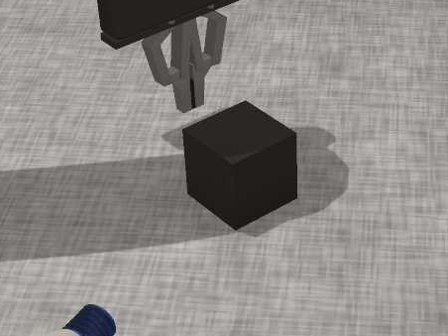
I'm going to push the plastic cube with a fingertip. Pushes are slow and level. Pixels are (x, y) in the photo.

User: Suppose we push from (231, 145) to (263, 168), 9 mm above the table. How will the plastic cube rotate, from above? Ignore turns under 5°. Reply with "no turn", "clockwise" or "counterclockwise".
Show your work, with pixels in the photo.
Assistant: In the photo, it goes mostly right.
The center of mass is at (240, 164). Projected to the push's height, it's at (241, 186).
The push's line passes above the center of mass.
Pushing right, above the center of mass, turns it clockwise.
Answer: clockwise
